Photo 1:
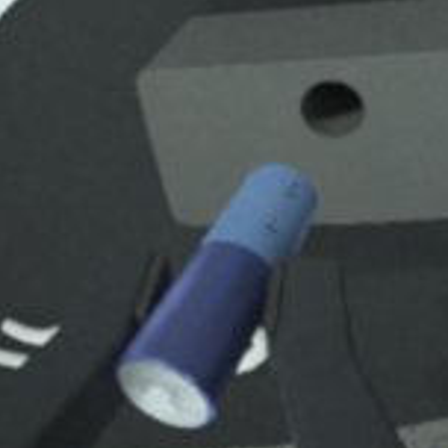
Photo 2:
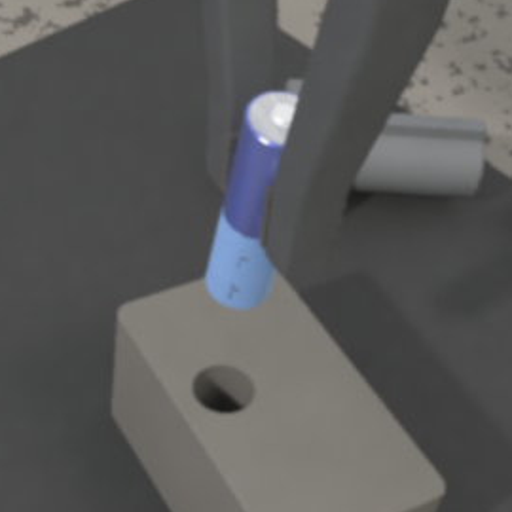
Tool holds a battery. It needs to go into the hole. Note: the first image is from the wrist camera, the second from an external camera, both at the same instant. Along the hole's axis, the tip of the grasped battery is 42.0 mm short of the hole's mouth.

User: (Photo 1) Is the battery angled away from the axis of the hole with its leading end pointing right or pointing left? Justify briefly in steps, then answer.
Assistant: Leading end at (281, 195)
50 mm back along its center line: (162, 395)
If it were straight, that would be at (213, 407)
The difference has a component of 53.7 px left
At about 7.82 px/mm, that's 53.7 / 7.82 = 6.9 mm
Its tail end leans asin(6.9 / 50) = 8° that way, so its leading end points right
So: Right

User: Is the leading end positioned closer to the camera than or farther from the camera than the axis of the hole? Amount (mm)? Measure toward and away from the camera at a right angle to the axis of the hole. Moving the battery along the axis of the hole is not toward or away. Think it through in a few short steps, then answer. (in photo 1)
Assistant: Photo 1: leading end at (281, 195), hole at (332, 109)
Photo 2: leading end at (237, 283), hole at (223, 388)
Let g be the gap along the axis, d the offset away from photo 1's camera, and s the offset to the right in photo 1
s ≈ -5.1 mm
In photo 1 it looks 18.0 mm out along the axis: 0.48 g + 0.88 d + 0.03 s = 18.0
In photo 2 it looks 23.1 mm out along the axis: 0.65 g + 0.19 d + 0.74 s = 23.1
Solving: g = 42.0 mm, d = -2.3 mm
So: Closer, 2.3 mm
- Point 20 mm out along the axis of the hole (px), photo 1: (321, 152)
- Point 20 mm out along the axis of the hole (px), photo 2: (232, 334)
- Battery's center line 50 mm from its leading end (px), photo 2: (284, 118)
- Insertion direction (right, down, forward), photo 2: [-0.09, 0.63, 0.77]
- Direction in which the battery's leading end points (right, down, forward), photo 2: [-0.14, 0.52, 0.84]
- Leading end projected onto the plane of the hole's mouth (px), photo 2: (217, 405)
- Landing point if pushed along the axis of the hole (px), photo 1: (314, 96)

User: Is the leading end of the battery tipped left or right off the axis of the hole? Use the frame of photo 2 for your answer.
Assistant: Left

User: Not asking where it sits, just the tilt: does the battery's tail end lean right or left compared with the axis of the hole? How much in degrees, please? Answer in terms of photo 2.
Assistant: Right, 4°

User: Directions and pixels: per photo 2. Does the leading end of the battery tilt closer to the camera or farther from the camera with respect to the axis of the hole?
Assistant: Farther

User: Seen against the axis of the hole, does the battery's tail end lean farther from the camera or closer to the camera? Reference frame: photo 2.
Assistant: Closer
